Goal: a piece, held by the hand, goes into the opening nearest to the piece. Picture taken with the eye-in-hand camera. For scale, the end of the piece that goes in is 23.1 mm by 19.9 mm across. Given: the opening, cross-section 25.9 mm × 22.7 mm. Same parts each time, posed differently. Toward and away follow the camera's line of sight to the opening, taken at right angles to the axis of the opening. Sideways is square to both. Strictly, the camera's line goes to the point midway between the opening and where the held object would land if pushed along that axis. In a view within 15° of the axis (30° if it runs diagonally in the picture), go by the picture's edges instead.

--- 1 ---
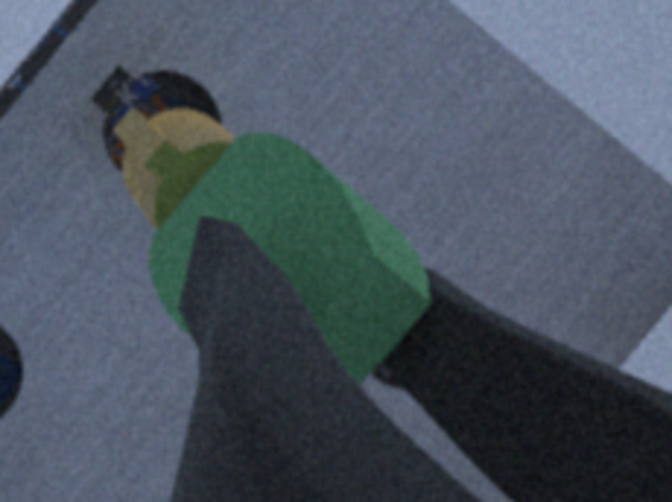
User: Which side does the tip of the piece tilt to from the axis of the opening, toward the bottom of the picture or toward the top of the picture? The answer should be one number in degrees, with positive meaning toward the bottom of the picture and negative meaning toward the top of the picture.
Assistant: -3
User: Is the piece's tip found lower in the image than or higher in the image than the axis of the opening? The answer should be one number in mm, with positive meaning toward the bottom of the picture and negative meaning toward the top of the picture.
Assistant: 1.8
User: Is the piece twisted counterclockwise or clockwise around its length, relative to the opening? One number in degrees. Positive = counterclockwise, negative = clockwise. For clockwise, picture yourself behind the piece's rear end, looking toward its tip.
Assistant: -1

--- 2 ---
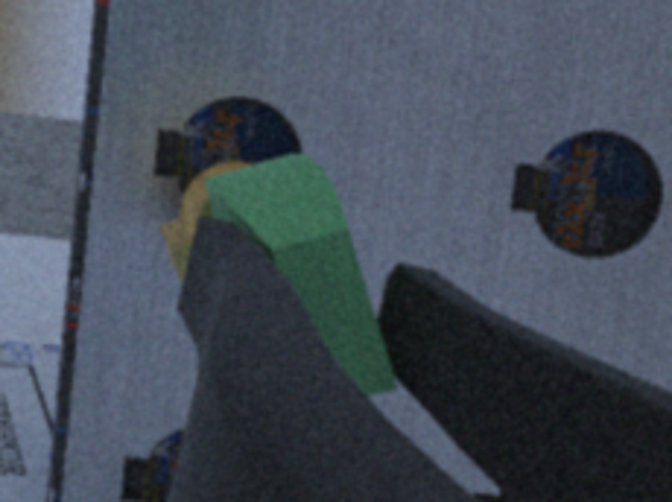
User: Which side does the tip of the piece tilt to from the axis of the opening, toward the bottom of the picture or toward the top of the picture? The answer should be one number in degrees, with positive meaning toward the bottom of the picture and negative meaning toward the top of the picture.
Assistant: 8
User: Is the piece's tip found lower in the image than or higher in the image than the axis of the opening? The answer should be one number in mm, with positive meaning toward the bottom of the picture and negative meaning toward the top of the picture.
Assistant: 8.2
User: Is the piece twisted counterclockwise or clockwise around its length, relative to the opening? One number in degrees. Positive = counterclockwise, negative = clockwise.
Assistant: 21

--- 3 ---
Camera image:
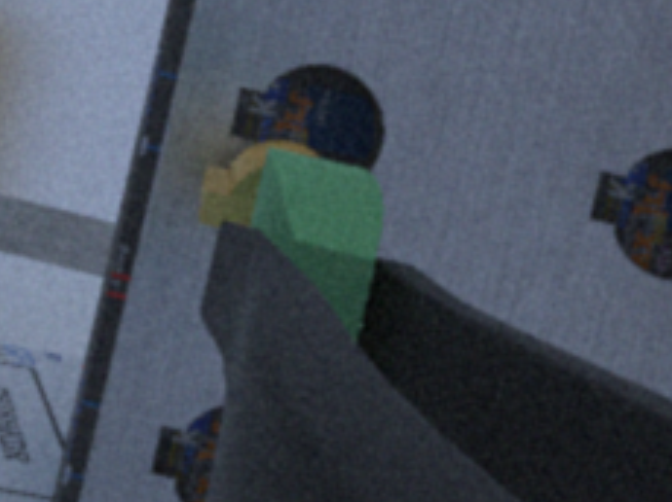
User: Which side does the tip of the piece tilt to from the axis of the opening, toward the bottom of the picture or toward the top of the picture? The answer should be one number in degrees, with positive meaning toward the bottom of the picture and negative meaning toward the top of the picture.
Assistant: 0
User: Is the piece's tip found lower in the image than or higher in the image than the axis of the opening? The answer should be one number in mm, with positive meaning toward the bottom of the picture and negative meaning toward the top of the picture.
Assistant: 11.1
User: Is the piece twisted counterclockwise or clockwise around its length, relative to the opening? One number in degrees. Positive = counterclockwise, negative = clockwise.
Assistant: 1

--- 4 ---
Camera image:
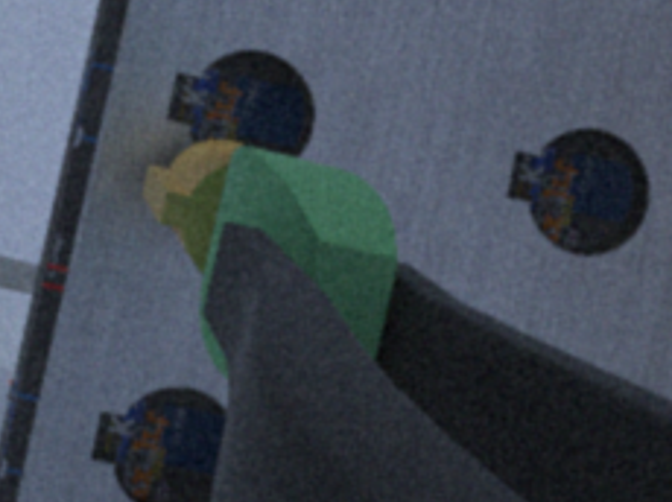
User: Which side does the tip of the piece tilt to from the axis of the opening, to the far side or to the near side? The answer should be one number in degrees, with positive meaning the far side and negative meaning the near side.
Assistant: 4
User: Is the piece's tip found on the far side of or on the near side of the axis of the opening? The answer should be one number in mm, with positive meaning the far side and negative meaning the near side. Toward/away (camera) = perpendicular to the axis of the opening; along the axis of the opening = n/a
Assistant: -1.6
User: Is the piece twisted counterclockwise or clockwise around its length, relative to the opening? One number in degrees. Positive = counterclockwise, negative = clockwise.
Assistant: 0

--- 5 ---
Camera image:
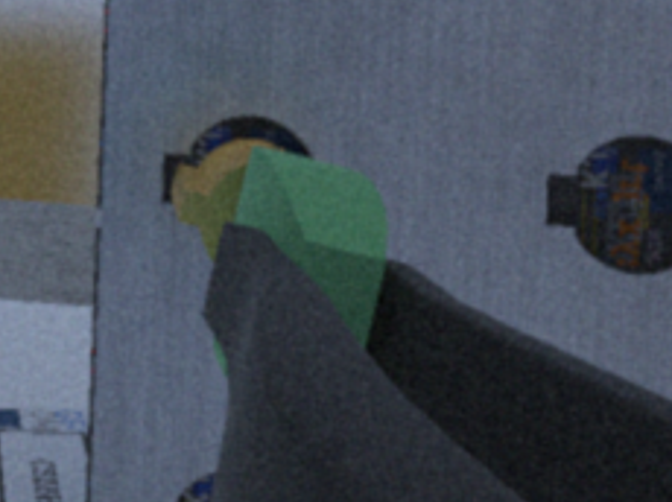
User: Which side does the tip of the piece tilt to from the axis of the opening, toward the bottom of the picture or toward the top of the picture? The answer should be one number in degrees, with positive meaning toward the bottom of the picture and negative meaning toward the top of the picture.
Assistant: 0
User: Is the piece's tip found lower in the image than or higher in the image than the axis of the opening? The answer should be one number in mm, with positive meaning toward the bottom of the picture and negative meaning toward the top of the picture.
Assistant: 2.2
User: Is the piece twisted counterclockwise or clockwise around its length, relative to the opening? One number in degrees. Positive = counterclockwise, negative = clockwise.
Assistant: -11

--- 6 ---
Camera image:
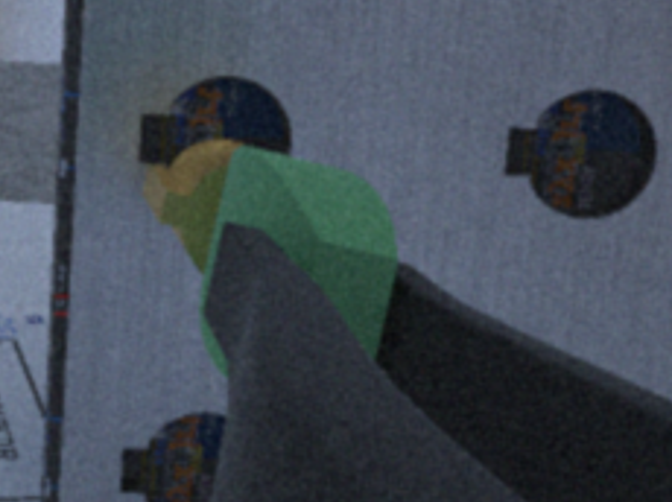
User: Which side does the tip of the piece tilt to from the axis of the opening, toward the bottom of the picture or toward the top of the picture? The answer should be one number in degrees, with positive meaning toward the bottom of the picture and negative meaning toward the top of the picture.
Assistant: 7
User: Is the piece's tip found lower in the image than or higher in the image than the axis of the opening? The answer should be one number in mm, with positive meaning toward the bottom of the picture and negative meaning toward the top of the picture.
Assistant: 9.2
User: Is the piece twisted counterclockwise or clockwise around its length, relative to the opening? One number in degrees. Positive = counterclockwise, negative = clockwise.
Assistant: -11

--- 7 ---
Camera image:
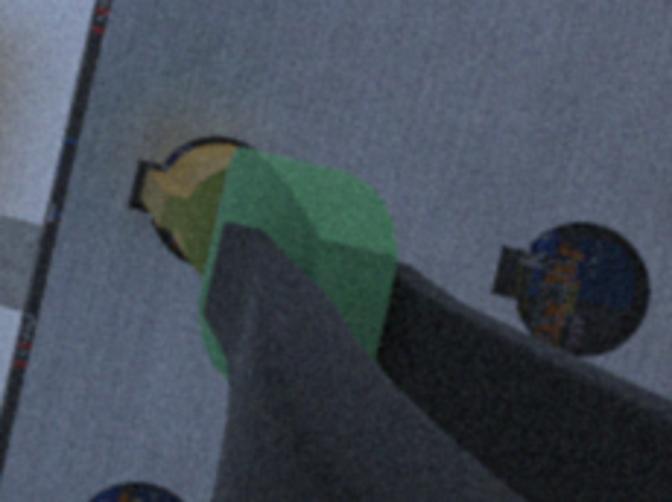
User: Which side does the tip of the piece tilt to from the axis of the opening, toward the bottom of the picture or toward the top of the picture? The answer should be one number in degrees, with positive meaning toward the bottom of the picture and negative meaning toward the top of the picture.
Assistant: 0
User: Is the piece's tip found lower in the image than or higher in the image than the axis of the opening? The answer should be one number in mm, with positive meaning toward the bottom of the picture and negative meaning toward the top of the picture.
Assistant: -0.6
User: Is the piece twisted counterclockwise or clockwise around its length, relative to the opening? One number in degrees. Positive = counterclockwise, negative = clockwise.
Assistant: 0

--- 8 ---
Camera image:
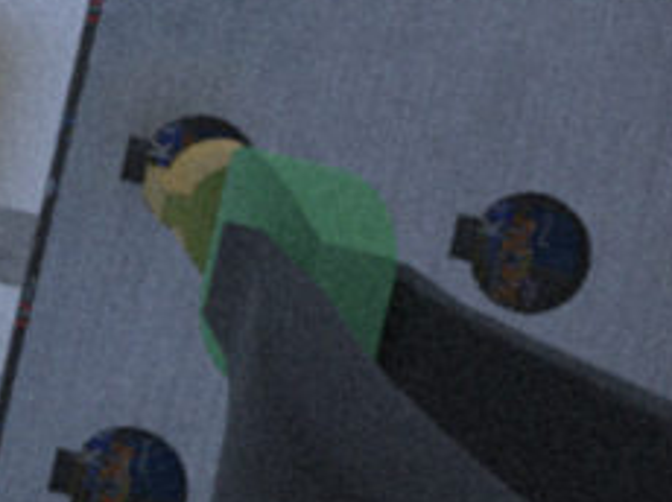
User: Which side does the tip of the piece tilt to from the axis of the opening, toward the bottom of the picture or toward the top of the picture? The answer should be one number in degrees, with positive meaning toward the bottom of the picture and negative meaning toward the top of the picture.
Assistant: 0
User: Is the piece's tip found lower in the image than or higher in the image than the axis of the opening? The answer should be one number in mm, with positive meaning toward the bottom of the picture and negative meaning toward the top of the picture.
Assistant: 0.0
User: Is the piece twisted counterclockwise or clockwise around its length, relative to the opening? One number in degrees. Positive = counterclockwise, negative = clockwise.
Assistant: 0
